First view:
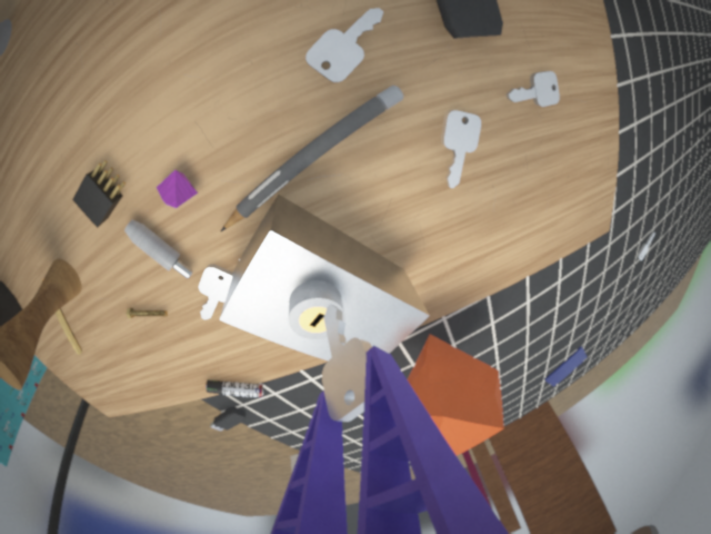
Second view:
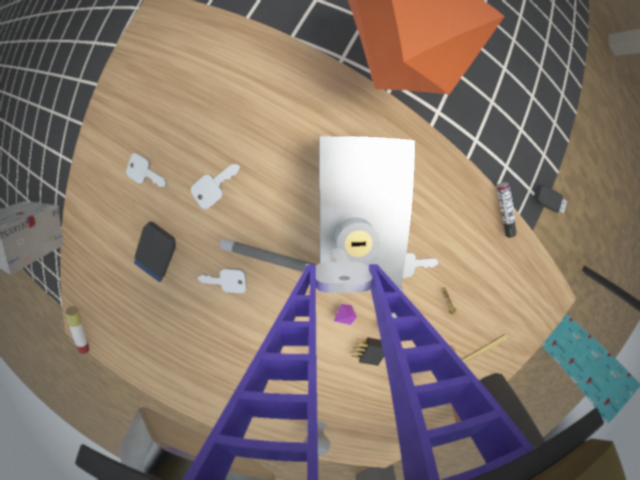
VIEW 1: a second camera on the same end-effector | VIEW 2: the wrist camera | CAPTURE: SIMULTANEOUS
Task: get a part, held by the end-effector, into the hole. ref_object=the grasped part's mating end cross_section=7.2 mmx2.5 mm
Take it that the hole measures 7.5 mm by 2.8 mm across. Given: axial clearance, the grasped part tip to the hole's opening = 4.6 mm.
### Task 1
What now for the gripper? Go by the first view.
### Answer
Tilt the part's back end 3° left and 2° towards the camera, pivoting on its tip. Shift the part 6 mm left and 10 mm away from the camera. Then push it straight in.
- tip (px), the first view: (331, 307)
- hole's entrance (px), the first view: (317, 320)
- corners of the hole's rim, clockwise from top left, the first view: (319, 312), (325, 315), (314, 327), (308, 325)
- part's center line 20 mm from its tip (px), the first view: (343, 354)
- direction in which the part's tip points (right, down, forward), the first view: [-0.23, -0.58, 0.79]
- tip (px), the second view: (336, 251)
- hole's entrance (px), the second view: (358, 244)
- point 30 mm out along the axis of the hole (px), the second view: (371, 271)
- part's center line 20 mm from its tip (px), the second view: (340, 267)
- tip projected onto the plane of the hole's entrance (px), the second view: (335, 247)
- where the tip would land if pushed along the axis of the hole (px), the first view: (329, 298)
